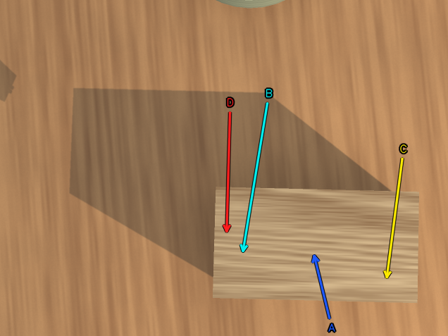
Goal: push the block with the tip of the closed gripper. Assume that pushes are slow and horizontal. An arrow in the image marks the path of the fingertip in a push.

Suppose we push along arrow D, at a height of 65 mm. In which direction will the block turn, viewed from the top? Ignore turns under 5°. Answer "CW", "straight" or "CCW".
CCW
